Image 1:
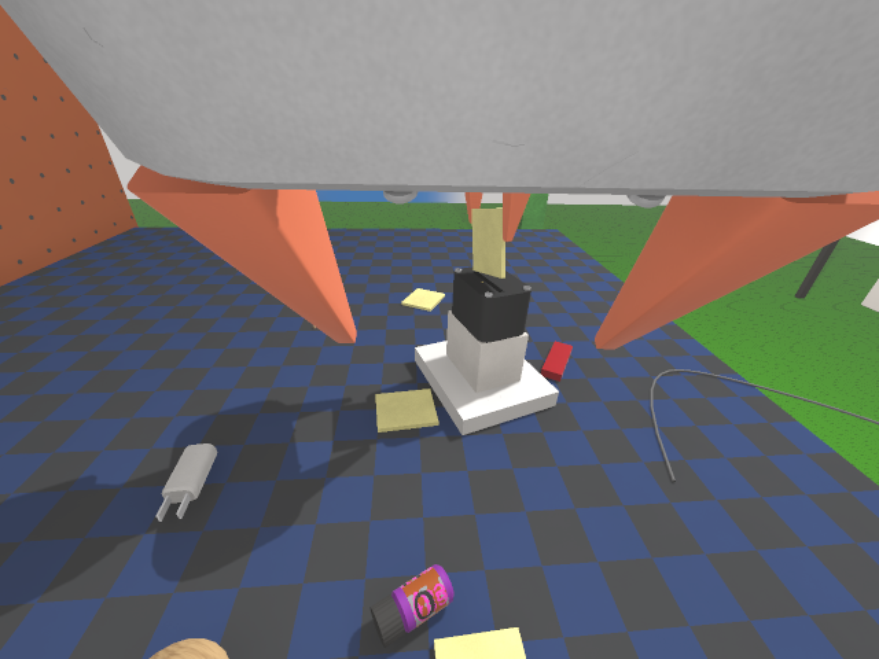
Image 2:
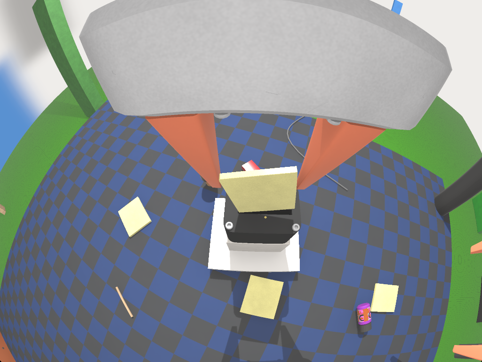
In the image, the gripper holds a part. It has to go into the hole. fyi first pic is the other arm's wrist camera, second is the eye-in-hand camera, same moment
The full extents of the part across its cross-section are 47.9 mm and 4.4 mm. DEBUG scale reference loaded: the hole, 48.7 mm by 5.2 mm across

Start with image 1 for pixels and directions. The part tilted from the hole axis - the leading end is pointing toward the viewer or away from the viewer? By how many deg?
10.7 degrees toward

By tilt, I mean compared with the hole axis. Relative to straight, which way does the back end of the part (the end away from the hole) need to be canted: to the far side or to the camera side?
Camera side

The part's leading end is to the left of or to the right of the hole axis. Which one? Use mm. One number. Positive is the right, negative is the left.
0.1

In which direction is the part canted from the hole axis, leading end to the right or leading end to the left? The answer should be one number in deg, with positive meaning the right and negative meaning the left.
6.5

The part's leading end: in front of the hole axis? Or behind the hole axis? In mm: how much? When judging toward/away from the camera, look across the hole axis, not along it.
0.1 mm in front
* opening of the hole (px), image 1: (487, 281)
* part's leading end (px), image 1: (488, 273)
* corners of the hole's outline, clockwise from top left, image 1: (472, 272), (477, 271), (504, 291), (499, 292)
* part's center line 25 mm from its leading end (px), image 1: (488, 245)
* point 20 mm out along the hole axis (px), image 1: (489, 260)
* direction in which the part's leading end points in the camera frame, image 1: [0.06, 0.94, 0.33]
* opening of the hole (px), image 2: (265, 211)
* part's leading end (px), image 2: (266, 208)
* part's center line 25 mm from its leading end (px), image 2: (263, 195)
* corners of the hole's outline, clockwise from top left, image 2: (238, 207), (291, 209), (292, 214), (237, 213)
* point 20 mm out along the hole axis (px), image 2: (268, 202)
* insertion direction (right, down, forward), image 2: [0.00, 0.51, 0.86]
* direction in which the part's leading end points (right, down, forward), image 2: [0.22, 0.50, 0.83]
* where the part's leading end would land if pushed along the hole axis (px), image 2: (265, 211)
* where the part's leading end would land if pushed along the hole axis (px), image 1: (487, 281)

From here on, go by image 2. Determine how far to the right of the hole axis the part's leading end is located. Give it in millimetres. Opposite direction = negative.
0.1

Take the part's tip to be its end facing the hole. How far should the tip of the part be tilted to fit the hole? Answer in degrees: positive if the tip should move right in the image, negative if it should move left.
-12.0°

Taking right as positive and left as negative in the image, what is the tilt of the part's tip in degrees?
12.0°
